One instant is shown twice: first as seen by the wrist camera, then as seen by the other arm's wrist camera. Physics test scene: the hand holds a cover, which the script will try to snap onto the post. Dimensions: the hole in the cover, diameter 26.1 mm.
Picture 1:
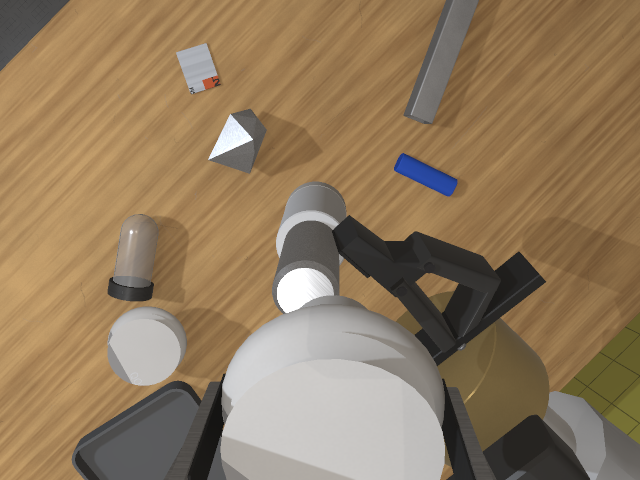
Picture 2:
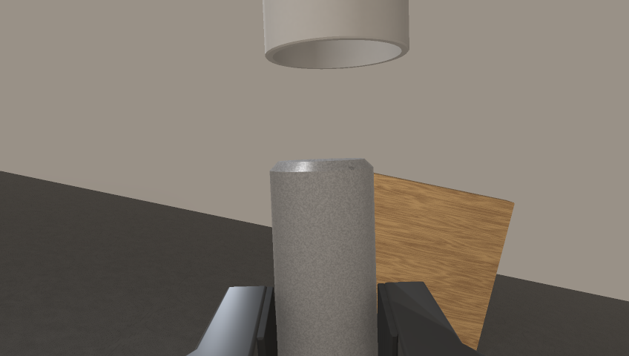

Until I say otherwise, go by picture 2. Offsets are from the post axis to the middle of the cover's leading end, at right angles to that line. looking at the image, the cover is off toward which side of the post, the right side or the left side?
the right side

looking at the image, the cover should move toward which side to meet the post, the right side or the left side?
the left side

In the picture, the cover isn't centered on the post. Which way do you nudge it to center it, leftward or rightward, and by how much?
Leftward, 4 mm

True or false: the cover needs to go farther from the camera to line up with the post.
True

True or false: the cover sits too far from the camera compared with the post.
False

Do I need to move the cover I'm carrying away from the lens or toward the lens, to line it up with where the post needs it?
I need to move it away from the lens.
